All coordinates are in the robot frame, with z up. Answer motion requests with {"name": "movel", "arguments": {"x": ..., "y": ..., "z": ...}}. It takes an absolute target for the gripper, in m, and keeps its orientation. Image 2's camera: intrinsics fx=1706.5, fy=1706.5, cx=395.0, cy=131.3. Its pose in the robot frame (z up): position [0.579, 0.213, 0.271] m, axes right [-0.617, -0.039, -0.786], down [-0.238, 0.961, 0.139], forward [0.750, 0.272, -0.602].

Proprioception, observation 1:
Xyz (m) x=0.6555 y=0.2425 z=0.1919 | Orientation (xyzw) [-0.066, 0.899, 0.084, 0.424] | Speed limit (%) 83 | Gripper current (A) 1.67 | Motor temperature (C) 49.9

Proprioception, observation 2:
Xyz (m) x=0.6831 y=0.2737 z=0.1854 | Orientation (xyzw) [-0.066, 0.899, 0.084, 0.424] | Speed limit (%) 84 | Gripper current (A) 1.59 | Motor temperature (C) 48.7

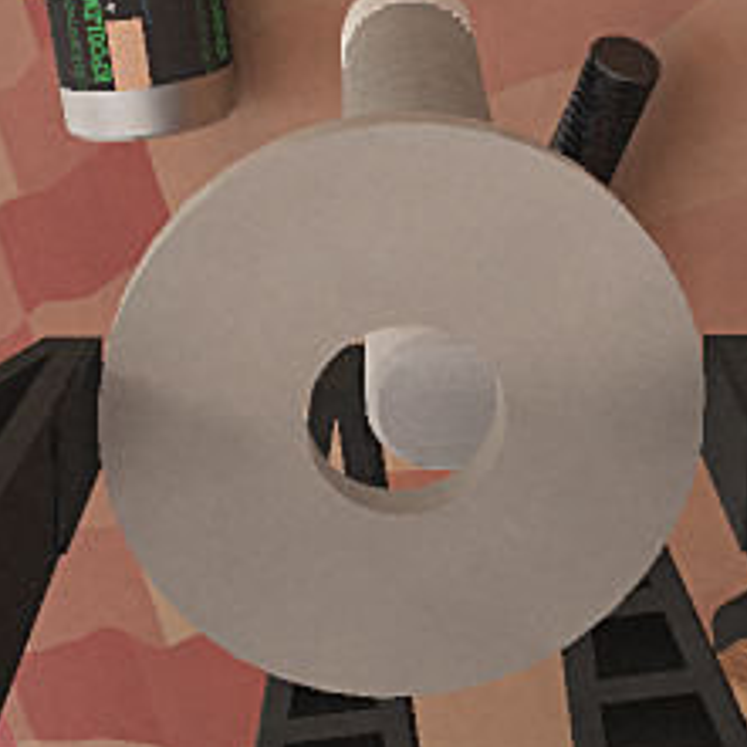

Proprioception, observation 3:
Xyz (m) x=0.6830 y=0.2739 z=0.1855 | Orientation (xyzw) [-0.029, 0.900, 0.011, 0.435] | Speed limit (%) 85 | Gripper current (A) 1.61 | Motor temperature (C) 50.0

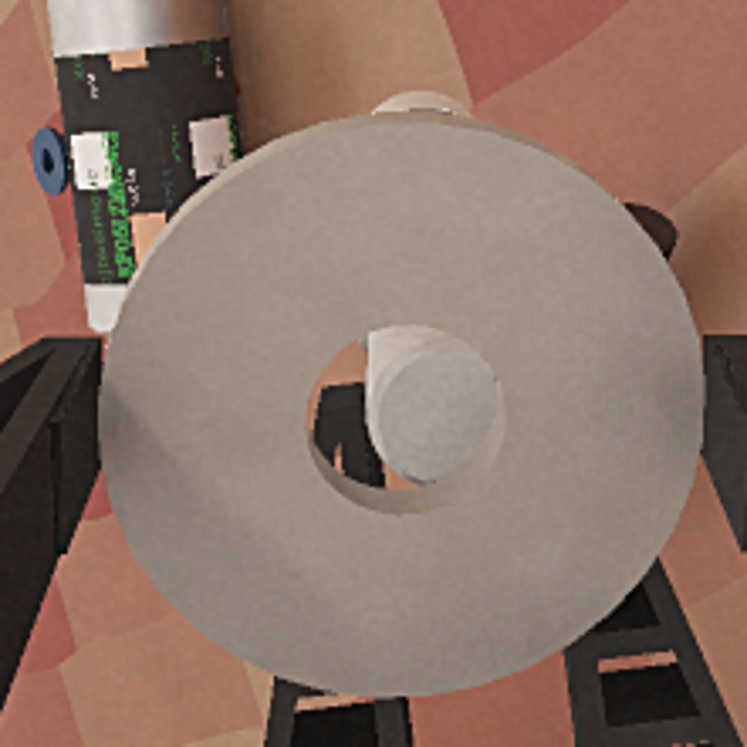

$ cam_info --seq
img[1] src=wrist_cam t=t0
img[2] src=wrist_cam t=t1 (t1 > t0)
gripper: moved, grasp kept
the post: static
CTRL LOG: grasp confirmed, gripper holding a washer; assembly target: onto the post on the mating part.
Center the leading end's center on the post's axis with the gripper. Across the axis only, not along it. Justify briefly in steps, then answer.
Now at x=0.6830 y=0.2739 z=0.1855
Move by x=-0.0030 y=0.0038 z=-0.0036
x: 0.6830 - 0.0030 = 0.6800
y: 0.2739 + 0.0038 = 0.2777
z: 0.1855 - 0.0036 = 0.1819
Final answer: {"name": "movel", "arguments": {"x": 0.6800, "y": 0.2777, "z": 0.1819}}
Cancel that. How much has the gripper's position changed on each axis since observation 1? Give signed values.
x=0.0275 y=0.0314 z=-0.0064
